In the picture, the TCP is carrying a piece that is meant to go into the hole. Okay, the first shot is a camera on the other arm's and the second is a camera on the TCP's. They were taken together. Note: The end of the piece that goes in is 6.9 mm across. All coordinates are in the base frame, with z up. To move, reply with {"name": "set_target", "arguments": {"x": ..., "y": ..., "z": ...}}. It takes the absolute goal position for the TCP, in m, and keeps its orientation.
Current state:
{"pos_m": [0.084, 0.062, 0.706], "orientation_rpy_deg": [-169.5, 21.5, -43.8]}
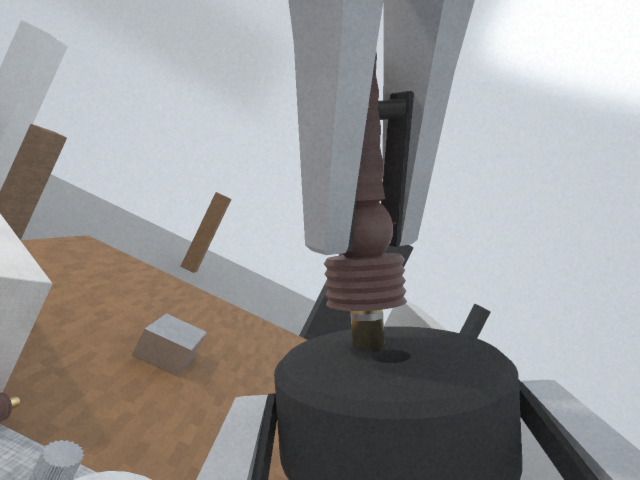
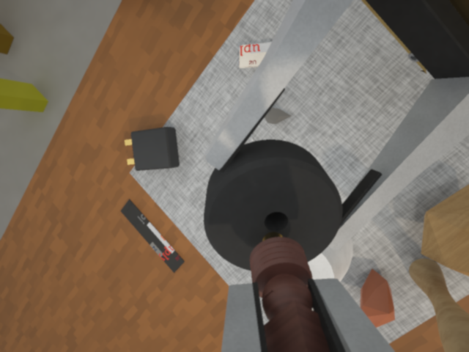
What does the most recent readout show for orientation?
[-169.5, 21.5, -43.8]
